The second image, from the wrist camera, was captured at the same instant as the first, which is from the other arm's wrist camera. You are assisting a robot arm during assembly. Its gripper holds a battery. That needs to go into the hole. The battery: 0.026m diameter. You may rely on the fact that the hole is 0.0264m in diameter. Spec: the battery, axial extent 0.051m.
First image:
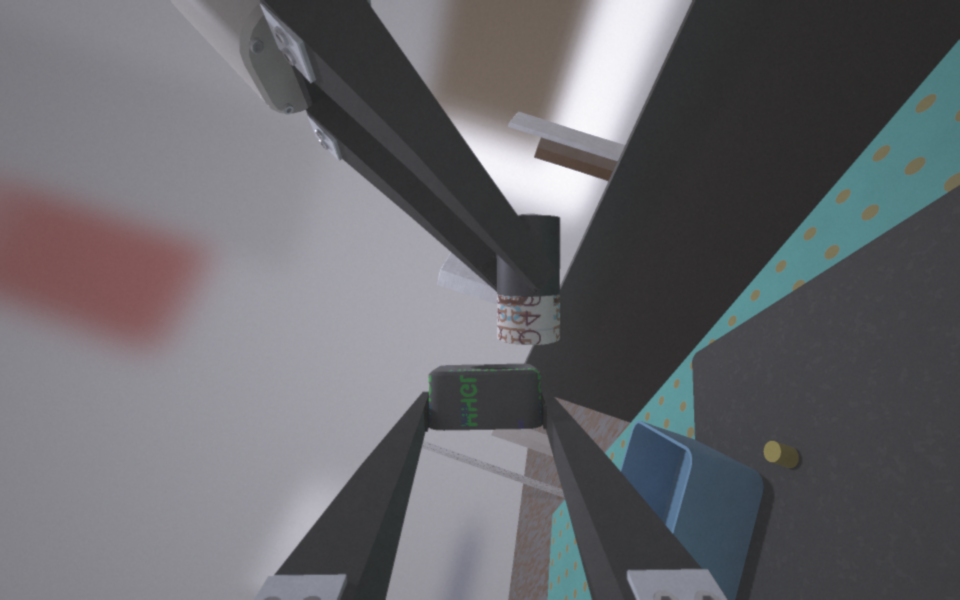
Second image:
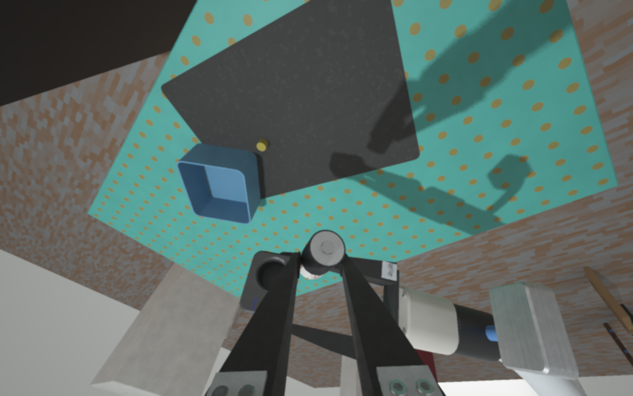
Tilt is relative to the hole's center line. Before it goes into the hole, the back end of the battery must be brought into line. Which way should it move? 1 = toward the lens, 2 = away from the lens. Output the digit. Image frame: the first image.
2
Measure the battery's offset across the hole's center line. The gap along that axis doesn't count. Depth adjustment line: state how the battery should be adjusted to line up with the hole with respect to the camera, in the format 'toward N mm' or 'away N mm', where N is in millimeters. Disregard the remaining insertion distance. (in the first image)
away 33.0 mm
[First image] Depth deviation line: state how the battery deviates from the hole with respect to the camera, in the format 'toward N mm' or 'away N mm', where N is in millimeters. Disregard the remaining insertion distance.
toward 33.0 mm
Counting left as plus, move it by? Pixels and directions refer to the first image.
13.8 mm
